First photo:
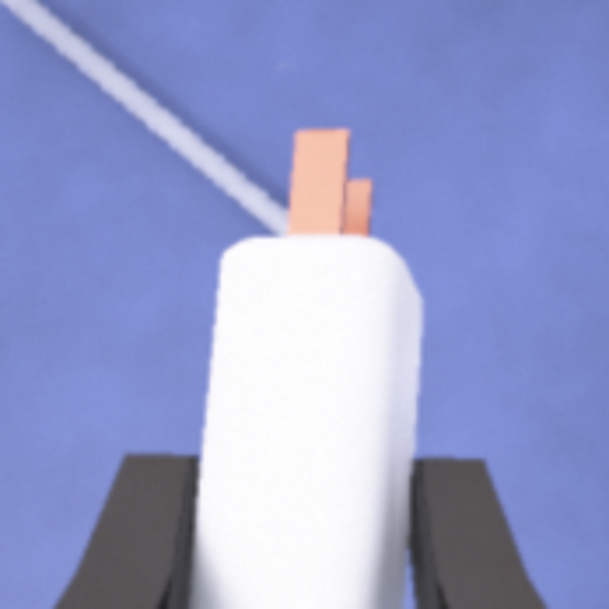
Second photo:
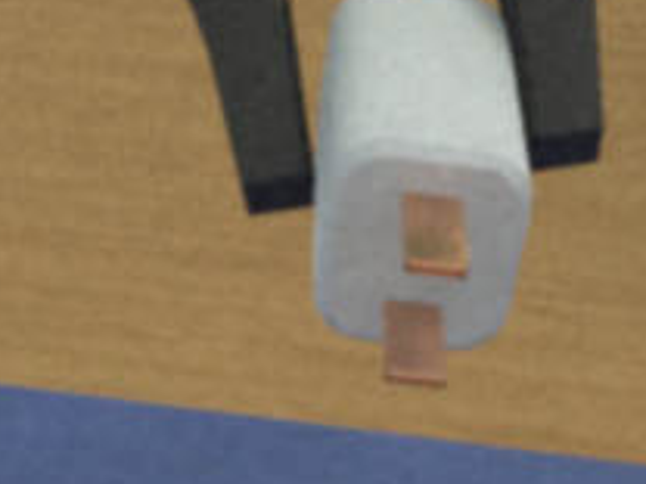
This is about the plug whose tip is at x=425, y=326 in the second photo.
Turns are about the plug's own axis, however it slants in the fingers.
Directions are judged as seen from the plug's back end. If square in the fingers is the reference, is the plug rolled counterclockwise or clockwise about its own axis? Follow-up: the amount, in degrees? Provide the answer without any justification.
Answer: 16° counterclockwise
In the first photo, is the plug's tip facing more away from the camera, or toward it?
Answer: Away
